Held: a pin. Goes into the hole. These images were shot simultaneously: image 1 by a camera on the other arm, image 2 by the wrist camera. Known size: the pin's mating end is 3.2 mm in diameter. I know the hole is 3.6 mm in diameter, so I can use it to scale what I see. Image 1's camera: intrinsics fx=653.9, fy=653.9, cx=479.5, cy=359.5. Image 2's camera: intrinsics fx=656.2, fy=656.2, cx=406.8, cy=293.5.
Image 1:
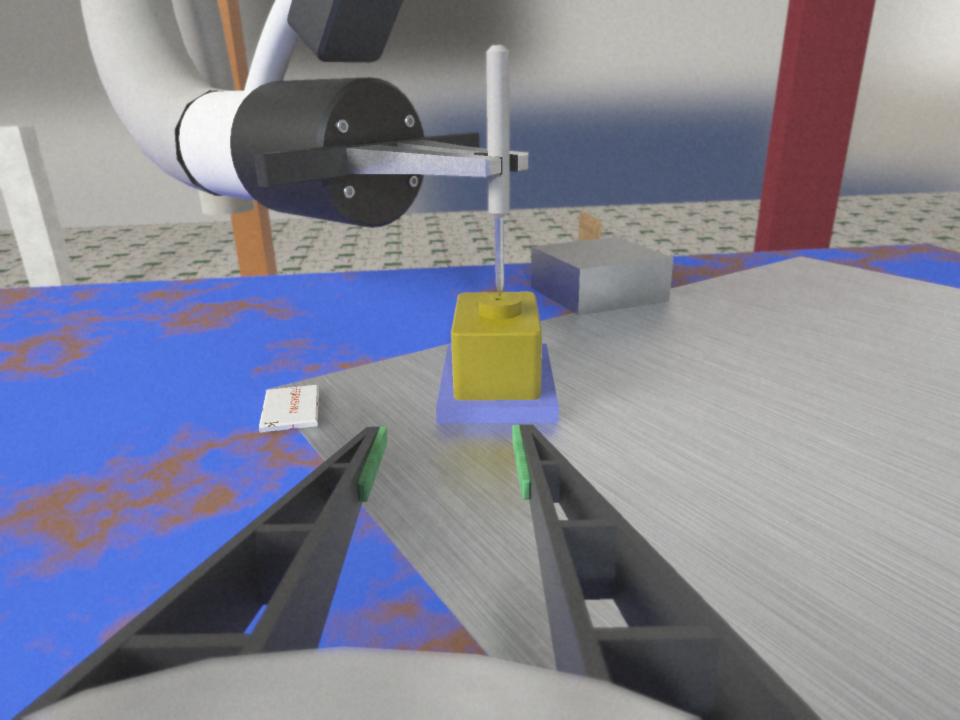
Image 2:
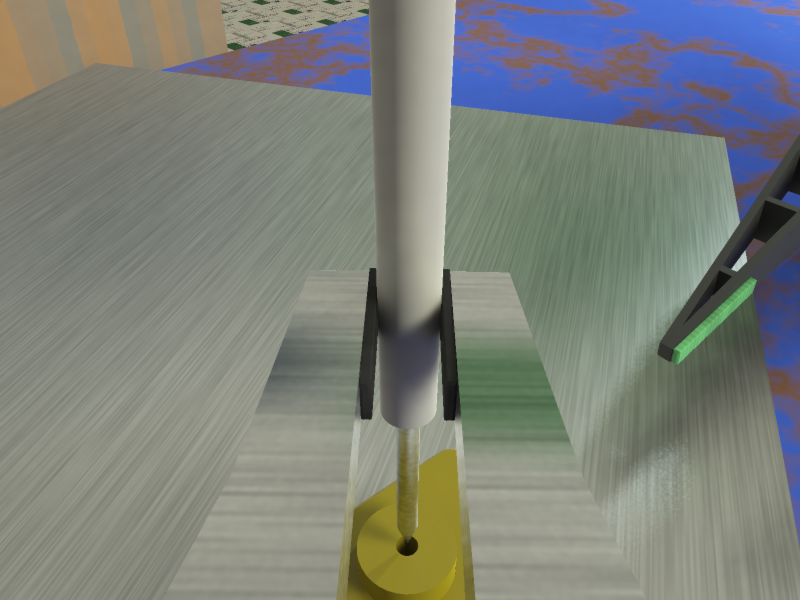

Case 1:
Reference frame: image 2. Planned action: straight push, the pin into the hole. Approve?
Yes. It's lined up and straight, so push it straight in.
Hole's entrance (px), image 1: (499,299)
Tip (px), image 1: (499,296)
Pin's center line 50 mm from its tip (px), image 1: (498,153)
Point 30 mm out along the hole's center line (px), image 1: (499,216)
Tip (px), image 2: (407,541)
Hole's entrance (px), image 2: (407,545)
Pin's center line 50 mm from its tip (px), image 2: (409,286)
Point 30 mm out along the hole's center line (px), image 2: (407,416)
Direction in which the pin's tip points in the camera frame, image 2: [-0.01, 0.79, 0.61]
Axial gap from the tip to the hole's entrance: 1.1 mm
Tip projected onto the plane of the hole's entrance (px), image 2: (407,545)
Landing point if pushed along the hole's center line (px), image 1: (499,299)
